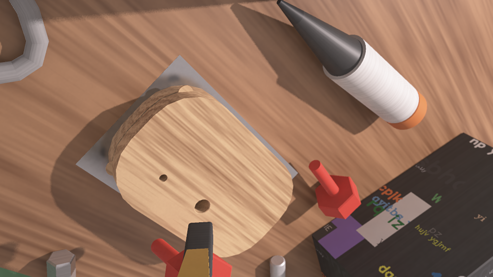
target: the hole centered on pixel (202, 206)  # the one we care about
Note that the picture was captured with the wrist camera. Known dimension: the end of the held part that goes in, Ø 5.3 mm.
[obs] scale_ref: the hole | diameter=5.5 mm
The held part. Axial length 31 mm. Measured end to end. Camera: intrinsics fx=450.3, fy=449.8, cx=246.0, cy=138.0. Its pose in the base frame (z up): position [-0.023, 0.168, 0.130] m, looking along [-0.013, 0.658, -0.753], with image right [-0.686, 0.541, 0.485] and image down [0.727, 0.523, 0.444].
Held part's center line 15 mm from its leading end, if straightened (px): x=171, y=274

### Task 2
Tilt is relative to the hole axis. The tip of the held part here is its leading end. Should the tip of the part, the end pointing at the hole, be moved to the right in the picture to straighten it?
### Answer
Yes
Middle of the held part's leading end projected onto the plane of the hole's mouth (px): x=155, y=241

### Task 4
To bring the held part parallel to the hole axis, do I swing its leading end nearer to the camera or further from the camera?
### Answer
Nearer
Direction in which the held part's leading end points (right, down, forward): [-0.59, -0.18, 0.79]

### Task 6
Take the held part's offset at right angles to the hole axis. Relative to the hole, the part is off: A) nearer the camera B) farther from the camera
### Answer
B

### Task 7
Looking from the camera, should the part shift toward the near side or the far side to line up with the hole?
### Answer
Near side

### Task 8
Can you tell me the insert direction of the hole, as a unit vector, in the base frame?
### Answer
[0.00, 0.08, -1.00]
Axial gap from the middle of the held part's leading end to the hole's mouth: 3 mm

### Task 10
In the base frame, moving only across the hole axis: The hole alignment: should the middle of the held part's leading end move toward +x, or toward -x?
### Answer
-x

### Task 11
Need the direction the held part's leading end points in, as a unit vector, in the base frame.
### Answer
[0.26, 0.11, -0.96]
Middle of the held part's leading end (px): x=158, y=246
